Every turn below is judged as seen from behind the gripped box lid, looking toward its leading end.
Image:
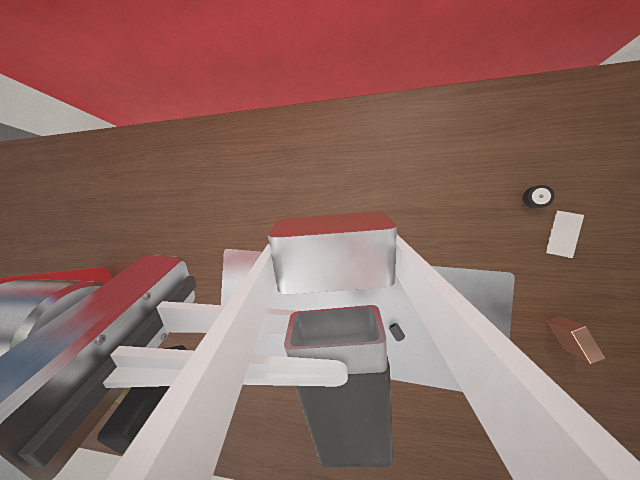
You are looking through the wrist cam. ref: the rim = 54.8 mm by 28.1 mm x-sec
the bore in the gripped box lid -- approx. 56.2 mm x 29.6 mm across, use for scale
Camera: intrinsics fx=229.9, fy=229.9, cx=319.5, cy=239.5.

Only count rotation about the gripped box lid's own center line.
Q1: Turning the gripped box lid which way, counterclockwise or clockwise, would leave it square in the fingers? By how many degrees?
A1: 0.0 degrees

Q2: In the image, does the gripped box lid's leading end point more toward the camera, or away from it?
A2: Away
